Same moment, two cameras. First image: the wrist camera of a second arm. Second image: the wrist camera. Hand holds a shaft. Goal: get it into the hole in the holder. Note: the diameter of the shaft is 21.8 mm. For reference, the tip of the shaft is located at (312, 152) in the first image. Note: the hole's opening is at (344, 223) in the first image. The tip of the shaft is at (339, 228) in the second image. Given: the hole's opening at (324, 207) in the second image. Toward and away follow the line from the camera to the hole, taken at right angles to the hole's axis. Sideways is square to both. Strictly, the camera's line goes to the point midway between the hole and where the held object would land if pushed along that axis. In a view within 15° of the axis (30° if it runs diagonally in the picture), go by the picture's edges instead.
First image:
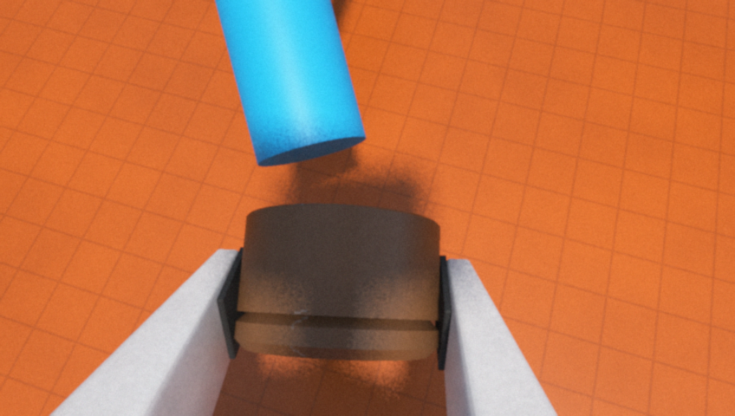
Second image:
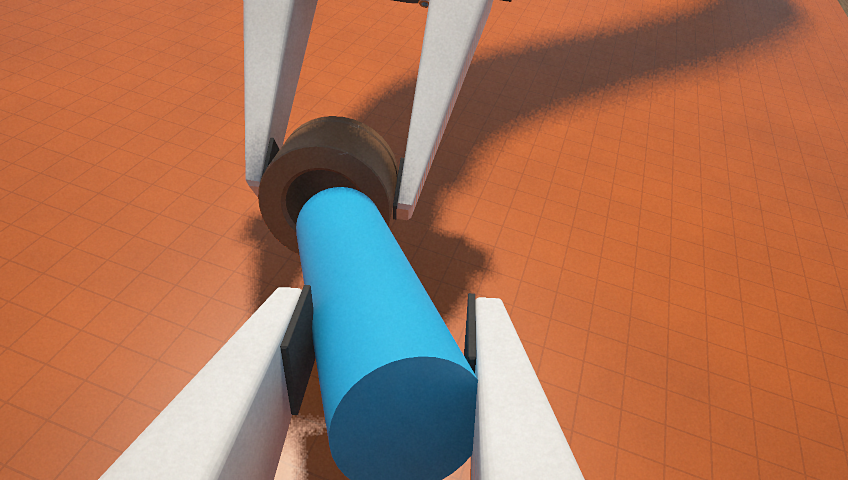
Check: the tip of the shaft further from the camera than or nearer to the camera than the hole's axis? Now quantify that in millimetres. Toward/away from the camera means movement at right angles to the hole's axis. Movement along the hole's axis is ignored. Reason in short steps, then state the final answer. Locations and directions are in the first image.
The first image: tip at (312, 152), hole at (344, 223)
The second image: tip at (339, 228), hole at (324, 207)
Let g be the gap along the axis, d the offset away from the first image's camera, and s the offset to the right in the first image
s ≈ -7.0 mm
In the first image it looks 13.6 mm out along the axis: 0.99 g - 0.17 d - 0.01 s = 13.6
In the second image it looks 3.2 mm out along the axis: 0.52 g + 0.77 d + 0.36 s = 3.2
Solving: g = 13.4 mm, d = -1.6 mm
Final answer: 1.6 mm nearer

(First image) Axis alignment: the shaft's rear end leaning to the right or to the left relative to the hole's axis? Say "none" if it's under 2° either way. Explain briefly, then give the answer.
Tip at (312, 152)
20 mm back along its center line: (286, 53)
If it were straight, that would be at (319, 58)
The difference has a component of 31.4 px to the left
At about 5.04 px/mm, that's 31.4 / 5.04 = 6.2 mm
Its rear end leans asin(6.2 / 20) = 18° that way, so its tip points to the right
Final answer: Left

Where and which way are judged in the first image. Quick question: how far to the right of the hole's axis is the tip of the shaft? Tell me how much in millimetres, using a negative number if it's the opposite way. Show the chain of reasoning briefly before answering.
Tip at (312, 152), hole at (344, 223)
Gap along the axis ≈ 13.5 mm
Pushed straight in, it lands at (307, 219)
Its miss has a component of 36.5 px to the left
Scale that way ≈ 5.2 px/mm
Offset = 36.5 / 5.2 = 7.0 mm
Final answer: -7.0

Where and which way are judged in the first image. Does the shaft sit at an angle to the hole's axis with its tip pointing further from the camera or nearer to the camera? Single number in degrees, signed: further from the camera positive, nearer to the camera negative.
11

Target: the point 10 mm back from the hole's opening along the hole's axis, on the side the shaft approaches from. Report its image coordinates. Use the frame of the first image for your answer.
(346, 174)

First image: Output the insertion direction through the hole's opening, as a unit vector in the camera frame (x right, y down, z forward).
[-0.05, 0.98, -0.21]

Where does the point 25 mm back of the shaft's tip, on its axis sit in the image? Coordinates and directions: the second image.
(353, 266)

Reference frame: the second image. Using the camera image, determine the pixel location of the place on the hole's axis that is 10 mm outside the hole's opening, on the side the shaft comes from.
(316, 226)

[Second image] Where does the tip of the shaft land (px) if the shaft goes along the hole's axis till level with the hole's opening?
(348, 203)

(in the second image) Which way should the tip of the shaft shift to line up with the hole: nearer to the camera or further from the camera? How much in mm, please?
4.4 mm further

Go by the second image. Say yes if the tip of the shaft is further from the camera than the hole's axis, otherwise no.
No
